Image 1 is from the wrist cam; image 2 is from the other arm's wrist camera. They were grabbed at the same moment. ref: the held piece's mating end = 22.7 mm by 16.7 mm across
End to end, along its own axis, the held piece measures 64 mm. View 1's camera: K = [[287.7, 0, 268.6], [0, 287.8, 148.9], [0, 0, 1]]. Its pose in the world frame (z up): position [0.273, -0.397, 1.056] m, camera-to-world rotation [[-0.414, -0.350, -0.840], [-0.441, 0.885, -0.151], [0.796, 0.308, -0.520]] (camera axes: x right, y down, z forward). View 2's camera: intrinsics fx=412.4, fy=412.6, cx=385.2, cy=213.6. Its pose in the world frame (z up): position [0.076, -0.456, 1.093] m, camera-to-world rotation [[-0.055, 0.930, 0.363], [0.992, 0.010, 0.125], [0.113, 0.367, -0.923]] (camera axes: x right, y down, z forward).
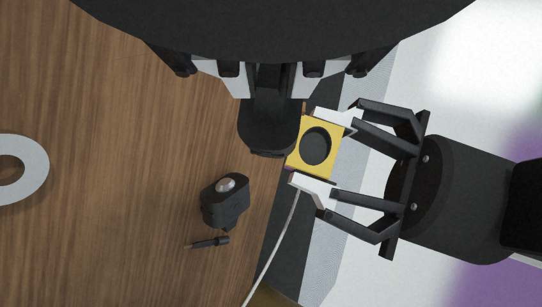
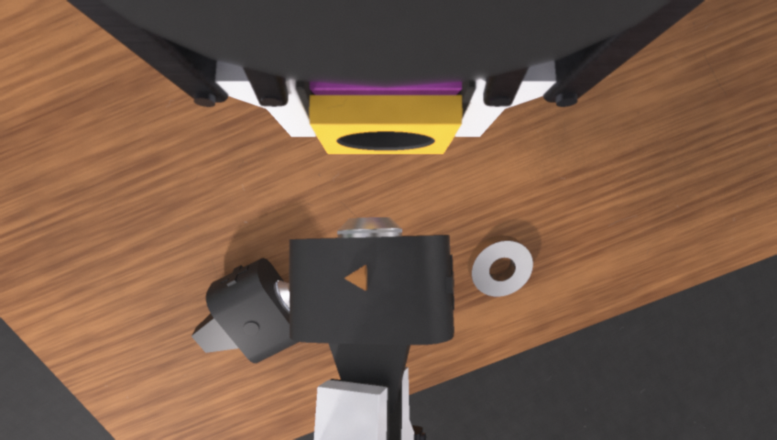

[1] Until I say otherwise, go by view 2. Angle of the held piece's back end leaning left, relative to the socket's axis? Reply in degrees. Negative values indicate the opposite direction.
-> -1.7

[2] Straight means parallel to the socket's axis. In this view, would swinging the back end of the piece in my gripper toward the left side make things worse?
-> No

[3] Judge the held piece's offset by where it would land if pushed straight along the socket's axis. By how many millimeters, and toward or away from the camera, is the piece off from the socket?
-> 30.0 mm away from the camera.

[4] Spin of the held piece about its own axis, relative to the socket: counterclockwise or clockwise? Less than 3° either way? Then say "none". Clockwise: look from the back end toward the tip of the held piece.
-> Counterclockwise

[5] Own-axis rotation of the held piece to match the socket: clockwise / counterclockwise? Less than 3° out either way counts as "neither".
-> Clockwise

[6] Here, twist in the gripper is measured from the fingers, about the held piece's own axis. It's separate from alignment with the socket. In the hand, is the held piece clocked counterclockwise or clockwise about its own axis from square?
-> Clockwise

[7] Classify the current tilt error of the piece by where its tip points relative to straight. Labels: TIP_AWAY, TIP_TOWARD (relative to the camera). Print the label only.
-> TIP_TOWARD

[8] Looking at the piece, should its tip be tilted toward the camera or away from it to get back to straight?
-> away

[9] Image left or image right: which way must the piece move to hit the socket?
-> Image right

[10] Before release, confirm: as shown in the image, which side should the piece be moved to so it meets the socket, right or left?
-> Right
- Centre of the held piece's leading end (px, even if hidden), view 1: [275, 115]
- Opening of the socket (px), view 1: [315, 145]
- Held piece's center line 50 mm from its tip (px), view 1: [271, 84]
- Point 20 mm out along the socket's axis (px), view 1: [319, 139]
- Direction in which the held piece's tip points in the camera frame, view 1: [0.06, 0.16, 0.98]
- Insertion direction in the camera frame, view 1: [0.02, 0.18, 0.98]
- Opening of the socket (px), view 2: [385, 141]
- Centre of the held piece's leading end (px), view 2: [369, 218]
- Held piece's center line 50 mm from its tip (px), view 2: [373, 364]
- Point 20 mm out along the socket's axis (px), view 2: [385, 213]
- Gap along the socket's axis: 1.92 cm
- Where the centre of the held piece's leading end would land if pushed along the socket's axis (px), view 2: [369, 163]
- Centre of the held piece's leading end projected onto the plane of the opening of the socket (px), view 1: [275, 124]

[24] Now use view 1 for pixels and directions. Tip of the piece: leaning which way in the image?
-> Right

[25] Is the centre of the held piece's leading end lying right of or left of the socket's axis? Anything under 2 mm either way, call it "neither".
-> Left
